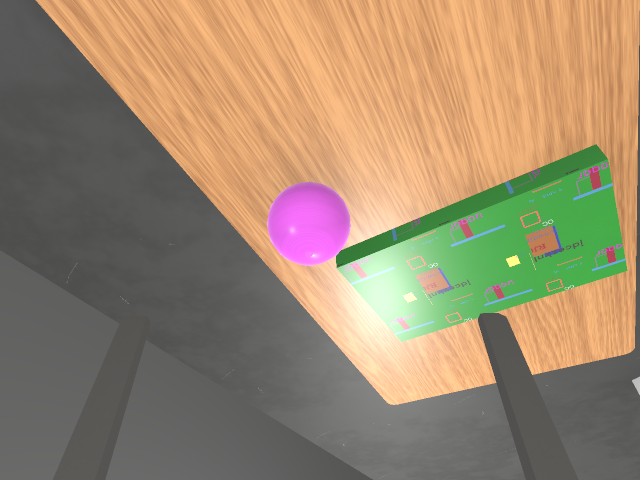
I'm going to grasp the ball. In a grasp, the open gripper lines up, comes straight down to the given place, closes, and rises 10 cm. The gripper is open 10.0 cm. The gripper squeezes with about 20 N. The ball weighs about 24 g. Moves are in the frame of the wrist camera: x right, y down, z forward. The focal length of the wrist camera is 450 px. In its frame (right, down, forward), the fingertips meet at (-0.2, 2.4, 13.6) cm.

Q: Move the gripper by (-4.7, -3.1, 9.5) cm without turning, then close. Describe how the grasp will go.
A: A finger hits the ball on the way in.

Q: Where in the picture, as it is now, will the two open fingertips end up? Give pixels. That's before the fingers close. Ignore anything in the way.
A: (128, 226) and (323, 225)

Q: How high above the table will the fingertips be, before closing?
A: 2.1 cm

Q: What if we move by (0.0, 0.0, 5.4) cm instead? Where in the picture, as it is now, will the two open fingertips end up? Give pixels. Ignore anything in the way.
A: (197, 297) and (433, 295)

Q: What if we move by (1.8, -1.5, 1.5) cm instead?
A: (220, 268) and (517, 265)

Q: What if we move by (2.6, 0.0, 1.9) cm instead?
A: (246, 309) and (534, 306)

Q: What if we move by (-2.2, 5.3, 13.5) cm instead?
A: (197, 368) and (363, 366)

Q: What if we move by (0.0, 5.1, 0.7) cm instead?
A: (157, 475) and (471, 471)

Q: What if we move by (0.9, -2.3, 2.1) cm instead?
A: (198, 243) and (484, 241)

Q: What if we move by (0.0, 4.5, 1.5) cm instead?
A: (166, 445) and (463, 442)

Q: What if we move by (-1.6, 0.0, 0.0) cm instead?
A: (97, 319) and (428, 316)
